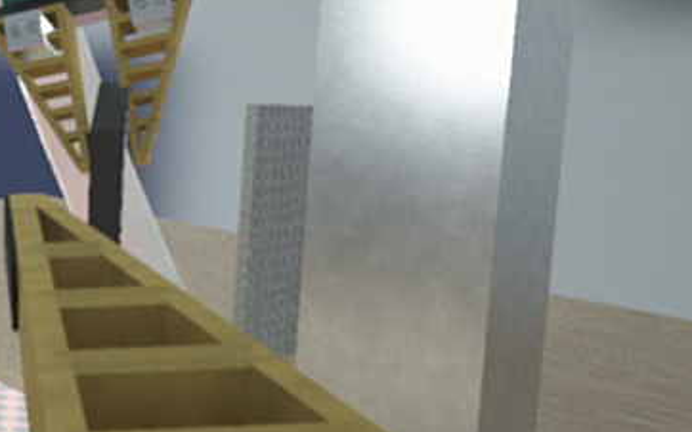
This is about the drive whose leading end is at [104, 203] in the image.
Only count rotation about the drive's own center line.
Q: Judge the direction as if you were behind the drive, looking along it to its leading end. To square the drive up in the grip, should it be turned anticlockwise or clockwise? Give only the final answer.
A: Clockwise

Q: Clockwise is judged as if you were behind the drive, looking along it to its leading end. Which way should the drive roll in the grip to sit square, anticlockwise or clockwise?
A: Clockwise

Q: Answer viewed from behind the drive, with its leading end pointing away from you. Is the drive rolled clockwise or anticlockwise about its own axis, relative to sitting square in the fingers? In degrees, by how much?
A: Anticlockwise, 14 degrees
